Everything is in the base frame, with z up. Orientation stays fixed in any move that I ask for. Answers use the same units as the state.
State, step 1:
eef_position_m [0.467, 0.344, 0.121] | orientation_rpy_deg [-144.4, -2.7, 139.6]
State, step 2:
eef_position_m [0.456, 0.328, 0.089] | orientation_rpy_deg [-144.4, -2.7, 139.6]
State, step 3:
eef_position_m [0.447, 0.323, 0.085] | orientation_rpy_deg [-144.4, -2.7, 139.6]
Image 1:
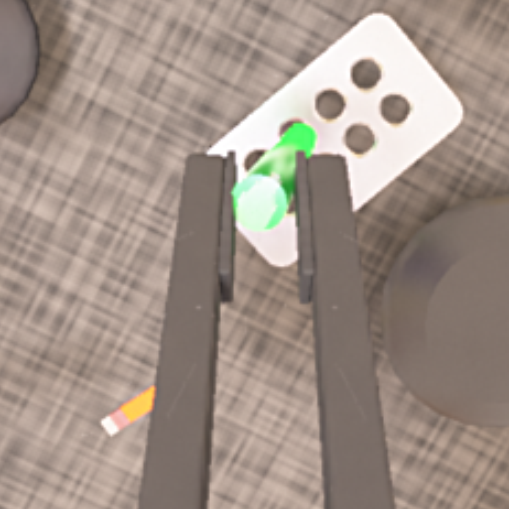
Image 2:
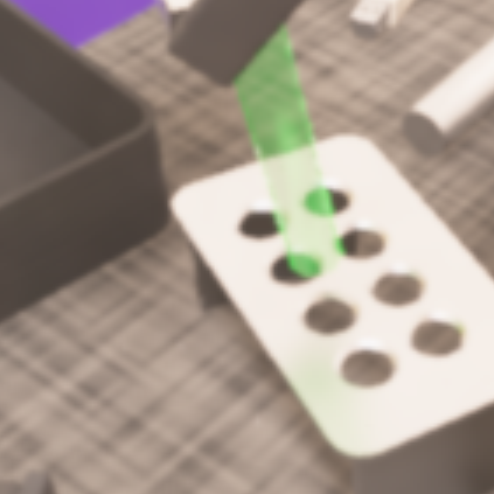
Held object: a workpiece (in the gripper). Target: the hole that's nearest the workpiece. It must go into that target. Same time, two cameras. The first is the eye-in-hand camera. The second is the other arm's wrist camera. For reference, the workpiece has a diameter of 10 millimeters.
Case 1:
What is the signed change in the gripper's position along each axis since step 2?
[-0.009, -0.005, -0.004]
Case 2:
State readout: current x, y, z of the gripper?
[0.447, 0.323, 0.085]
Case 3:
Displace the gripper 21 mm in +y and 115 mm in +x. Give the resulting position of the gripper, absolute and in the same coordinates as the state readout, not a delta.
[0.562, 0.344, 0.085]
